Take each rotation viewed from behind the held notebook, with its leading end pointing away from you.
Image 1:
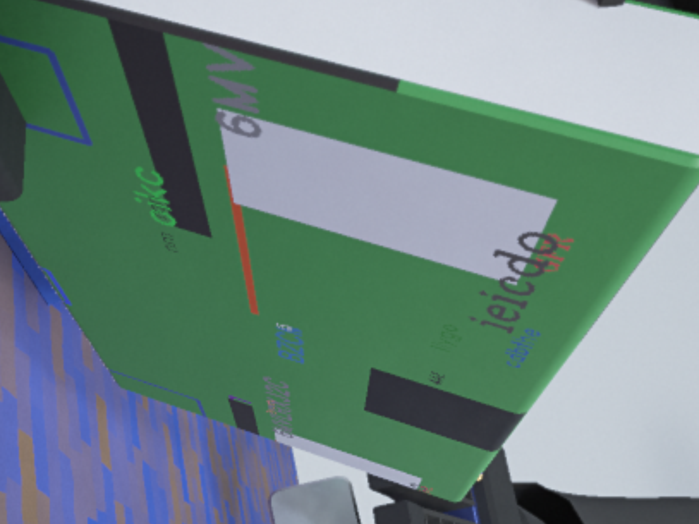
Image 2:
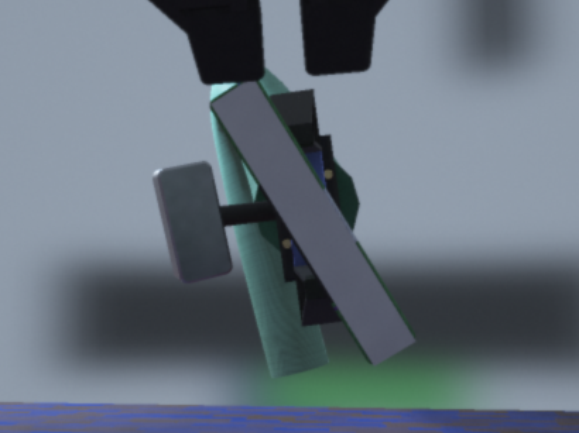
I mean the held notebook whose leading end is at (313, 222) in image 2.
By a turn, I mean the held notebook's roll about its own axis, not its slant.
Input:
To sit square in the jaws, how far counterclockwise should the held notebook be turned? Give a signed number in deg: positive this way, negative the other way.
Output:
24
